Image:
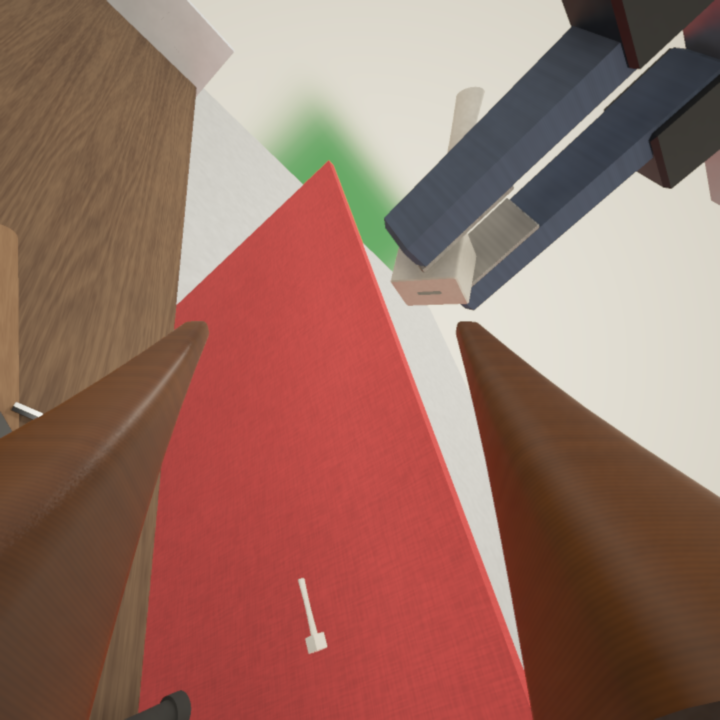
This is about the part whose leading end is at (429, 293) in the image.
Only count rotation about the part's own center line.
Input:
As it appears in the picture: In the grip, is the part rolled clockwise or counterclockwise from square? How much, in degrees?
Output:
Clockwise, 12°

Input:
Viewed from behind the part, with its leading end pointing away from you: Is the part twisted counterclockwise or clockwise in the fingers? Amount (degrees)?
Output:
Counterclockwise, 12°

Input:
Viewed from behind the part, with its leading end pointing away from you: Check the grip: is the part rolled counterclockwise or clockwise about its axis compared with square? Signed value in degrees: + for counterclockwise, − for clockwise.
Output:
12

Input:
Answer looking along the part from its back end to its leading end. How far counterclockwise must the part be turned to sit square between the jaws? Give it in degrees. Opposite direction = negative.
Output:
-12
